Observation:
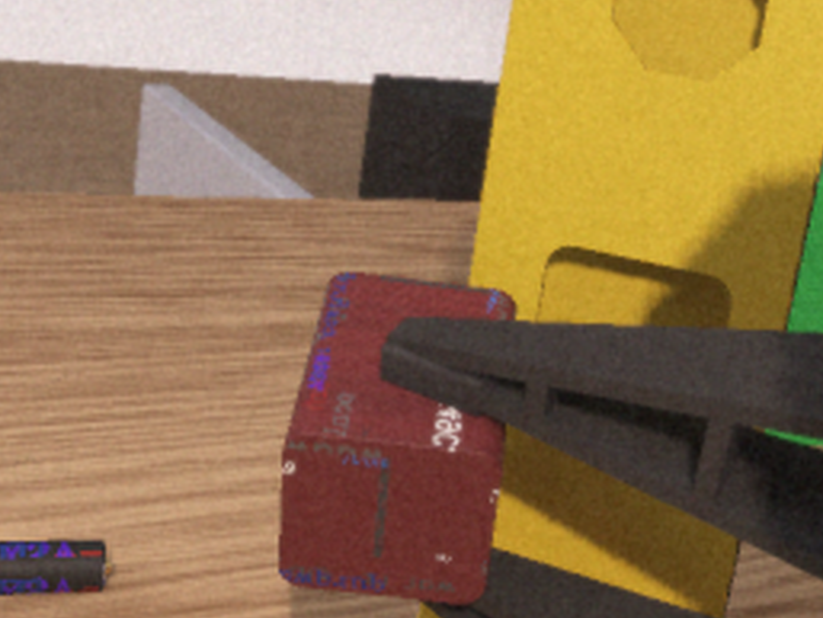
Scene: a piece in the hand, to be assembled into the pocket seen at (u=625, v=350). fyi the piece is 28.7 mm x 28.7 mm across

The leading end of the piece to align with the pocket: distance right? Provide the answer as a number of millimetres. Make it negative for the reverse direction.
31.5

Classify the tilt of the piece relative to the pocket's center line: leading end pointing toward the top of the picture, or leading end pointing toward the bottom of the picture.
Up

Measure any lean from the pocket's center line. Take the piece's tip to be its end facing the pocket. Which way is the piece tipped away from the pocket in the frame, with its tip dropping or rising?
rising

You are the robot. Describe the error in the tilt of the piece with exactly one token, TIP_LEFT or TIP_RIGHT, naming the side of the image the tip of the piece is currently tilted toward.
TIP_LEFT

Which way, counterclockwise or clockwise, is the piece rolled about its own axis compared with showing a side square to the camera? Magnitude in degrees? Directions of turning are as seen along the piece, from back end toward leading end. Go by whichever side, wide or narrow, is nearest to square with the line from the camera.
3 degrees counterclockwise
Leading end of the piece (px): (417, 354)
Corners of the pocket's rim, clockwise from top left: (549, 240), (736, 280), (700, 458), (519, 416)
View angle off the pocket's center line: 20 degrees
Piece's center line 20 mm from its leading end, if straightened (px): (374, 396)
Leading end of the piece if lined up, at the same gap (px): (616, 366)
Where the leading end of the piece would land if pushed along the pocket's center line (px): (432, 339)
